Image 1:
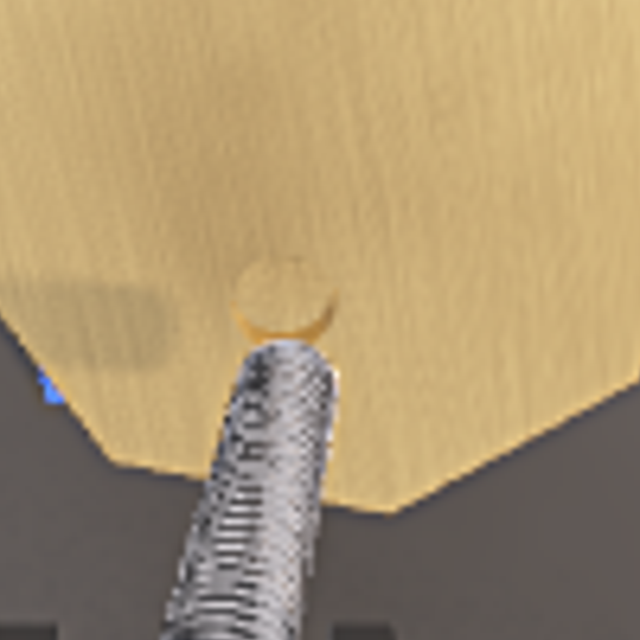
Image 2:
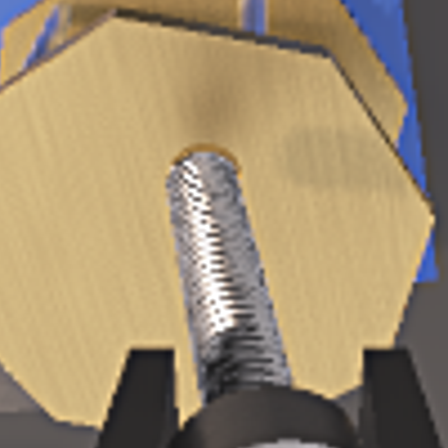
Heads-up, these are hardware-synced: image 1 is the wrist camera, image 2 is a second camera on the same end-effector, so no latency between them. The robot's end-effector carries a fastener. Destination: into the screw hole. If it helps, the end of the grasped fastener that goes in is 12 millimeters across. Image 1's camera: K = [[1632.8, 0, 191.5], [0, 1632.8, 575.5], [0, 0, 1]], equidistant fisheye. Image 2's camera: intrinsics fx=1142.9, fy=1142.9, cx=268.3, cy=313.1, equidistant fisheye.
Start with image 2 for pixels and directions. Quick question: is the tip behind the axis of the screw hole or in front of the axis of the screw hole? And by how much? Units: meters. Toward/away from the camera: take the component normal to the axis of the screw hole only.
in front, 0.0050 m

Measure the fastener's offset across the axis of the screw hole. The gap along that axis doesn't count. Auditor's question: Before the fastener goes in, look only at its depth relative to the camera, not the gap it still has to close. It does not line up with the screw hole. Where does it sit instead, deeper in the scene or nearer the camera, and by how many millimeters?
Nearer the camera, 5.0 mm
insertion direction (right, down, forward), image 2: [0.00, -0.58, 0.82]
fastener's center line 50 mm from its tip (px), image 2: [241, 366]
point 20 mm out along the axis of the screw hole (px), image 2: [199, 234]
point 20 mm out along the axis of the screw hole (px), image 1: [293, 375]
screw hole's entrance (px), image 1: [284, 303]
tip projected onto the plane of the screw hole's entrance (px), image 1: [283, 341]
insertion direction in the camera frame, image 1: [0.00, -0.54, 0.84]

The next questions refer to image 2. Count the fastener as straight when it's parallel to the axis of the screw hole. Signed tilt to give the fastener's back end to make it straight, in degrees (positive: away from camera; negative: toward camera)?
+2°
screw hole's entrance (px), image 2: [205, 175]
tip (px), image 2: [201, 181]
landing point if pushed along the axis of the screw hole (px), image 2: [204, 149]

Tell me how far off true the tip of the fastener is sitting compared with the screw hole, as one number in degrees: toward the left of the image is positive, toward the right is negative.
9°

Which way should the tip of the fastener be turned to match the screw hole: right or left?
Right
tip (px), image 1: [288, 383]

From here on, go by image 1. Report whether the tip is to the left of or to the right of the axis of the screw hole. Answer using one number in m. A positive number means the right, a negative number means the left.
-0.0007

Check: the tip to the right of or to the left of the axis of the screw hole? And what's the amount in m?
left, 0.0007 m
